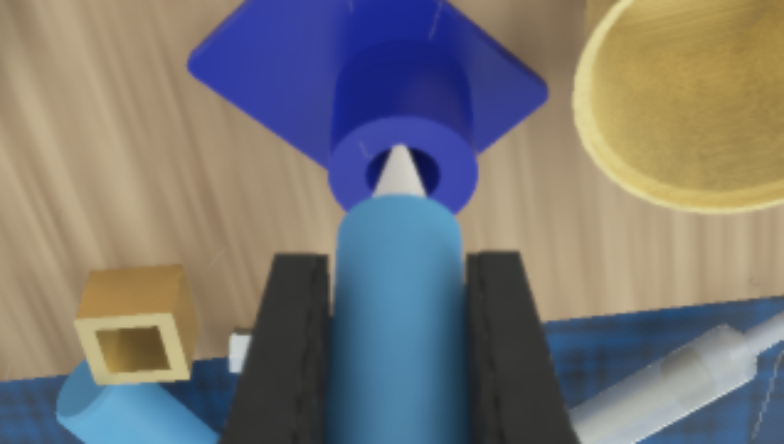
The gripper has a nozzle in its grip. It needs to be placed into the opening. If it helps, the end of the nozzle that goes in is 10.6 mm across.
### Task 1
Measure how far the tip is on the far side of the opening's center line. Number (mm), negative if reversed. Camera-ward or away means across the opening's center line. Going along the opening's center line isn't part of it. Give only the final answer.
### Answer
-9.4
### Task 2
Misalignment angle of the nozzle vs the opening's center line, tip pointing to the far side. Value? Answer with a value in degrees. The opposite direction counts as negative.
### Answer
-3
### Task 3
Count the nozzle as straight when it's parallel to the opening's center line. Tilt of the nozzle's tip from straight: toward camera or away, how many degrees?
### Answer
Toward, 3°
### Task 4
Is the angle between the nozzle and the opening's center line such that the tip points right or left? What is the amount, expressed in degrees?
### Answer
0°
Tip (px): (399, 150)
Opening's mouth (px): (403, 176)
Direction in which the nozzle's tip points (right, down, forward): [0.00, -0.56, 0.83]
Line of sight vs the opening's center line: 42°
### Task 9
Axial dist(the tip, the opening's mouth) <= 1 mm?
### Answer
No
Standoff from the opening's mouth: 5.0 mm
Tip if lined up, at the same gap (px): (403, 198)
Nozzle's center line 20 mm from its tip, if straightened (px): (400, 249)
